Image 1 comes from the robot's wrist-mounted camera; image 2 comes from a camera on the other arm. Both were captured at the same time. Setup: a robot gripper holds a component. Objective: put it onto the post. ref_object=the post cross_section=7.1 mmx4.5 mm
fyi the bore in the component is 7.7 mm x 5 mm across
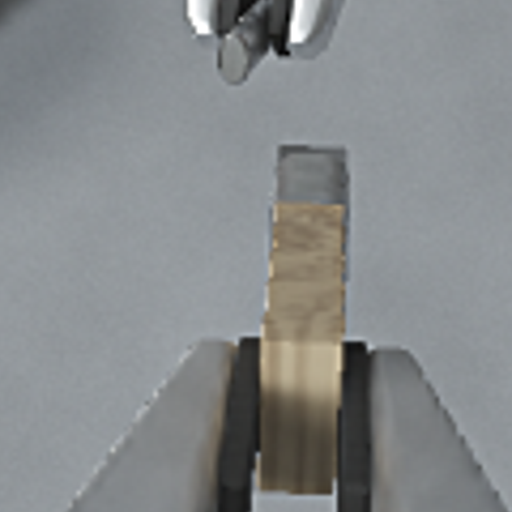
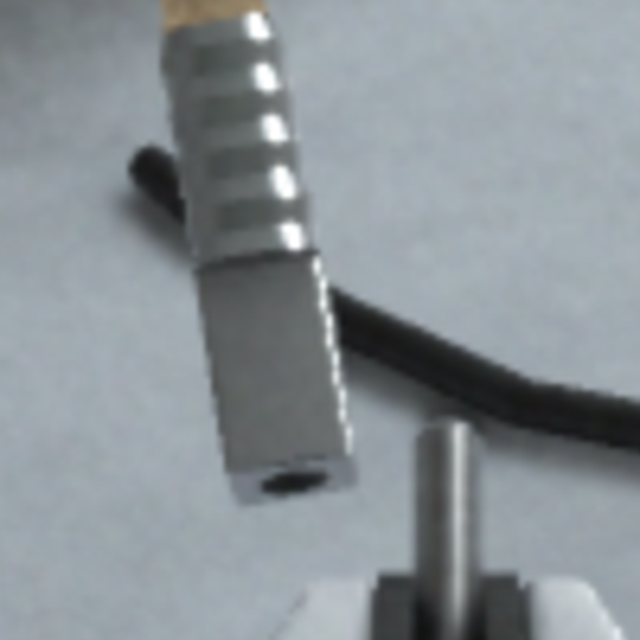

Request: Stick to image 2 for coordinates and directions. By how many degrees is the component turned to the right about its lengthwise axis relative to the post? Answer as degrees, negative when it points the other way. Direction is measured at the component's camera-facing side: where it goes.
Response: 0
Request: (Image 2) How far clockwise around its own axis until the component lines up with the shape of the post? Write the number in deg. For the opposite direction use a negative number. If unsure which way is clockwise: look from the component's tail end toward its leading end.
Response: 0
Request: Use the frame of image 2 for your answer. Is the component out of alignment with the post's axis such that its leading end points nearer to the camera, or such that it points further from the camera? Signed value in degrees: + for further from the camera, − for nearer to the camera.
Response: 4
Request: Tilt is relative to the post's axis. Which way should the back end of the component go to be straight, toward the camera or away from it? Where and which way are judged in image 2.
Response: Away from the camera, by 4°.
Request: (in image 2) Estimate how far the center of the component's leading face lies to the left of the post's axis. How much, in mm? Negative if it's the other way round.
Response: 10
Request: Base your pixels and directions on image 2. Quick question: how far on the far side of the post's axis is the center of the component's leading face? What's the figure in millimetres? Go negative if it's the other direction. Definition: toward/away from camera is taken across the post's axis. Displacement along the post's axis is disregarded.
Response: 16
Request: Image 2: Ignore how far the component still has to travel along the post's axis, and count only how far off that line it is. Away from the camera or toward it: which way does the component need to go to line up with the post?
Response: toward
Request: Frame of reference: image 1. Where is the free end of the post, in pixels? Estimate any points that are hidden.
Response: (233, 60)
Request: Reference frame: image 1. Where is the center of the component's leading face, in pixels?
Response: (310, 189)
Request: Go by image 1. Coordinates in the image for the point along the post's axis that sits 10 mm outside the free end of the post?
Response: (214, 83)
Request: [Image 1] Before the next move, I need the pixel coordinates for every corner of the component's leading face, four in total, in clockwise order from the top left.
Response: (277, 143), (348, 147), (343, 234), (273, 231)
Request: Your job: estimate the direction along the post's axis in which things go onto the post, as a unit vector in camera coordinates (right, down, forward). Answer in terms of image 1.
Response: [0.18, -0.38, 0.91]
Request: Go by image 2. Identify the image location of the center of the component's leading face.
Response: (294, 482)
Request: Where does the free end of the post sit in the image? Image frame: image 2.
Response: (447, 433)
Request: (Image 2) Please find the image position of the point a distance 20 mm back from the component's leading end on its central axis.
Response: (250, 218)
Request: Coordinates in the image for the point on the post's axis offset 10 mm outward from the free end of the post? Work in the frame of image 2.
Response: (447, 289)
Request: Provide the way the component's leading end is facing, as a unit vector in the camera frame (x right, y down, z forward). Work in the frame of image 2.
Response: [0.17, 0.96, -0.22]
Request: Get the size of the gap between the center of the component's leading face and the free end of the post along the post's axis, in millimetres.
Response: 1
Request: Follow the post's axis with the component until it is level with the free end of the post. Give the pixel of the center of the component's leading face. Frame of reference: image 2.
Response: (294, 499)
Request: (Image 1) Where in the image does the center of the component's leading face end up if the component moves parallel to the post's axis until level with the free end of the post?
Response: (312, 186)
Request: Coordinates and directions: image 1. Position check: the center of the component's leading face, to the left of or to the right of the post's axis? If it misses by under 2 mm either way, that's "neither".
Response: right
